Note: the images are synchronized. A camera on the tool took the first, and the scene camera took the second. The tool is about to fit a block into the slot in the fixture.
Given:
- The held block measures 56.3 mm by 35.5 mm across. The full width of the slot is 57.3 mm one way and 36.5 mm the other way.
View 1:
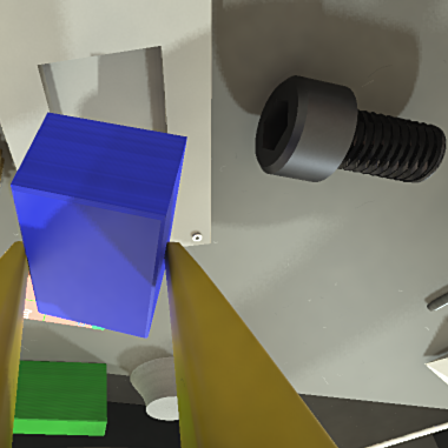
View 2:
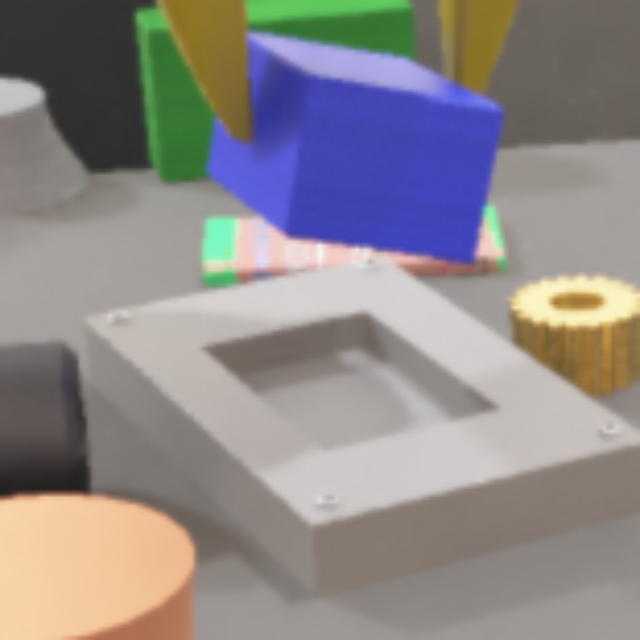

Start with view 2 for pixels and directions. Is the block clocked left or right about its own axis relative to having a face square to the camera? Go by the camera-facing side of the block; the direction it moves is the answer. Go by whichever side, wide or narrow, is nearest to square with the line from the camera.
Right
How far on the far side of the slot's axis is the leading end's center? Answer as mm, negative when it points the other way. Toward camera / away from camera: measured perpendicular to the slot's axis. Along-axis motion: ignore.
0
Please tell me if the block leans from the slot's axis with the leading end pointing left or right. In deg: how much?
13 degrees left
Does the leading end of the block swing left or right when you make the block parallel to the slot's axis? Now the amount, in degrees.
13 degrees right
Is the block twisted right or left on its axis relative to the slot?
Left
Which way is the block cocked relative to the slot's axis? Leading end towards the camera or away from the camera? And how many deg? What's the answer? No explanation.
10 degrees towards
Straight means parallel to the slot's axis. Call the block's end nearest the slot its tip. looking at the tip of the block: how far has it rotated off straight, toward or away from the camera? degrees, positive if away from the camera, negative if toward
-10°
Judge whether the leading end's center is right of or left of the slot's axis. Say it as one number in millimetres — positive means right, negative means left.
0
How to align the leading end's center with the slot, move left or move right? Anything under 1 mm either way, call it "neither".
neither
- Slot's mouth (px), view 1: (112,139)
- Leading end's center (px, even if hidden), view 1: (115,200)
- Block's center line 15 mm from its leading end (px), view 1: (101,239)
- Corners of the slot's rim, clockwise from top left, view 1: (37,65), (161,45), (172,198), (75,209)
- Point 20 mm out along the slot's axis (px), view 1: (113,177)
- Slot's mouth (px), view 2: (346,377)
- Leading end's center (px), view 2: (336,219)
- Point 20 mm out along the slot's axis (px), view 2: (340,277)
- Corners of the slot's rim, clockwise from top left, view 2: (199,347), (366,310), (501,409), (323,451)
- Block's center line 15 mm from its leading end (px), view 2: (350,137)
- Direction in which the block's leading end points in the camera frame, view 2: [-0.20, 0.91, 0.36]
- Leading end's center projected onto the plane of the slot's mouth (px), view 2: (345,377)
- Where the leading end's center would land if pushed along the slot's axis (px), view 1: (113,138)
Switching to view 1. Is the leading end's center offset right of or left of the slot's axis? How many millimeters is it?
0 mm
